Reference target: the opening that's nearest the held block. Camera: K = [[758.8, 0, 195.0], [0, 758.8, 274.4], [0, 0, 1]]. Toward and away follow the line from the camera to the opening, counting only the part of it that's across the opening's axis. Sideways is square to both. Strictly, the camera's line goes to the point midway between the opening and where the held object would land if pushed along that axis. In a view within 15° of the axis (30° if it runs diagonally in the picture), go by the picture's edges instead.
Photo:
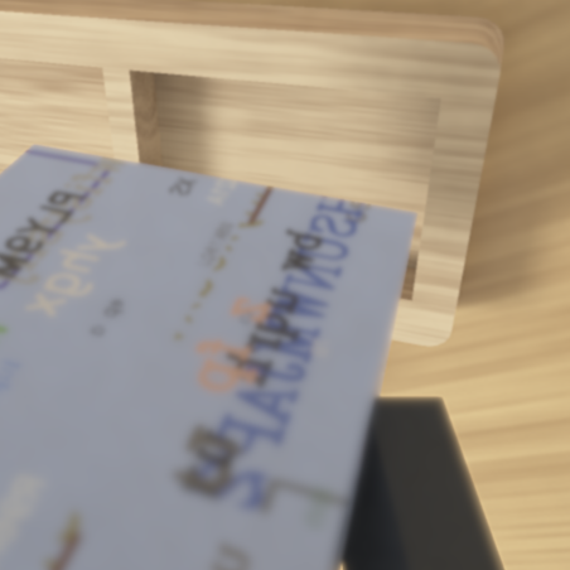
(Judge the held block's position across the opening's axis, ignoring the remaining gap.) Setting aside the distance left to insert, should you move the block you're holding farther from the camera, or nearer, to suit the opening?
Farther
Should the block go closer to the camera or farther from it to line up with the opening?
Farther
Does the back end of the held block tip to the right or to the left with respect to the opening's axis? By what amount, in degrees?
right, 1 deg
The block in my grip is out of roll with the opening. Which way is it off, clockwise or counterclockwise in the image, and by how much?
Clockwise, by 3°.
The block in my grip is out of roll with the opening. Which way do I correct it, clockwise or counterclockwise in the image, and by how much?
Counterclockwise, by 3°.
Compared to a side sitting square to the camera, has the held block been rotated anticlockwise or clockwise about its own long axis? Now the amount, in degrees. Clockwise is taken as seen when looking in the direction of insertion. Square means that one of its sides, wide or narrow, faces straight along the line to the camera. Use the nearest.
anticlockwise, 22 deg
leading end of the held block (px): (211, 290)
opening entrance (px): (273, 188)
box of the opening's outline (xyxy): [129, 69, 441, 300]
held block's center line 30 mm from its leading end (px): (86, 513)
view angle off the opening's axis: 33 deg
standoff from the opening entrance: 26.7 mm
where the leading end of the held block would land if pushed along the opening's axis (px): (278, 175)
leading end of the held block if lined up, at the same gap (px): (206, 304)
